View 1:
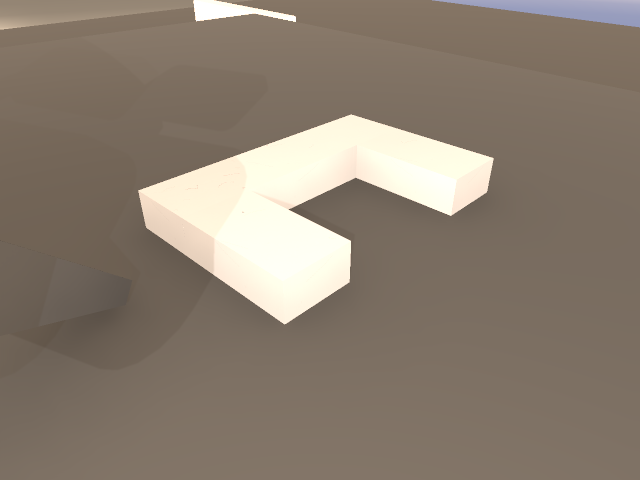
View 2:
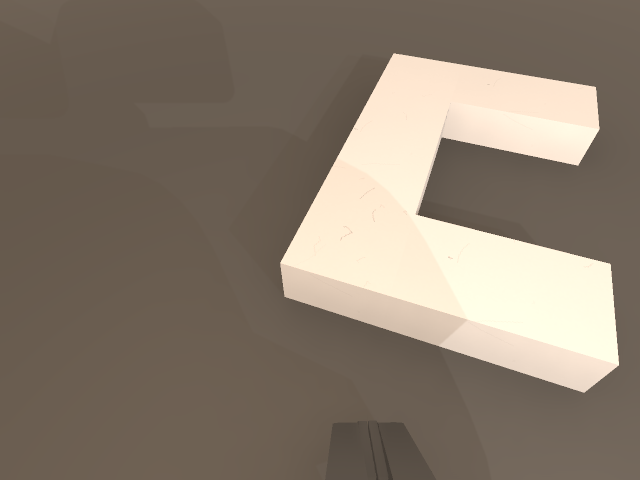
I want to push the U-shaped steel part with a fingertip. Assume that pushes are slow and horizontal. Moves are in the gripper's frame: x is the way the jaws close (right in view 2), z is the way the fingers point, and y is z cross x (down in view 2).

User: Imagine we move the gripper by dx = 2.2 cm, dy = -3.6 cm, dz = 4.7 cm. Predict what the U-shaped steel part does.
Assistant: It slides along with almost no turn.
